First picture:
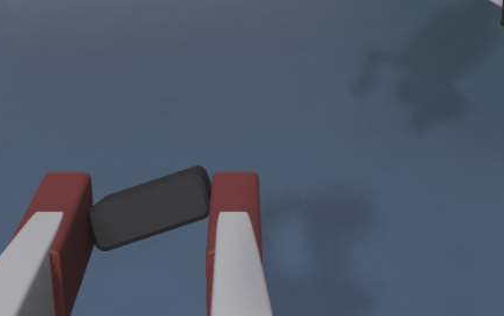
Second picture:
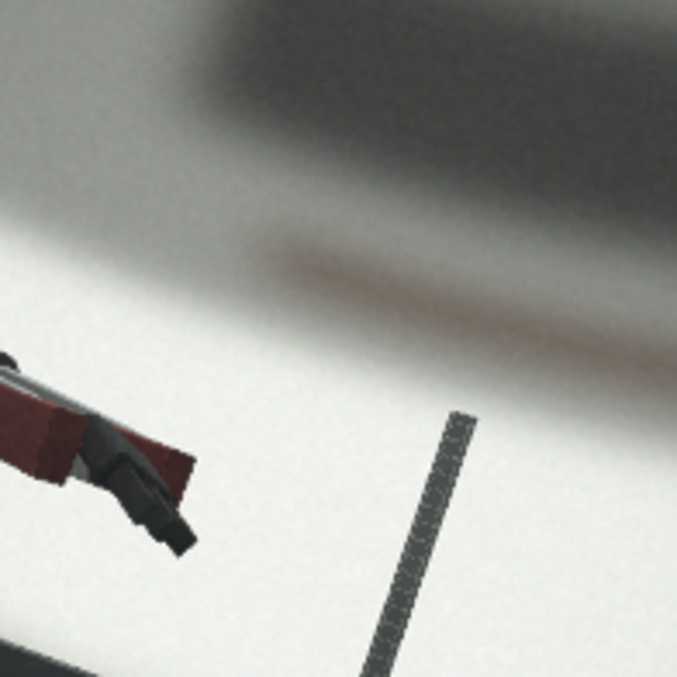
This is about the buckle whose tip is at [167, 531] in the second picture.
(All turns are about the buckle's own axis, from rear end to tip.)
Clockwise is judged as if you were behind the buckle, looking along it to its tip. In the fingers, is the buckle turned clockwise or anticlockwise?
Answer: Anticlockwise
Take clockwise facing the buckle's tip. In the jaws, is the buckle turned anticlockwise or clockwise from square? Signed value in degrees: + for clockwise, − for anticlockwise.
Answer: 18
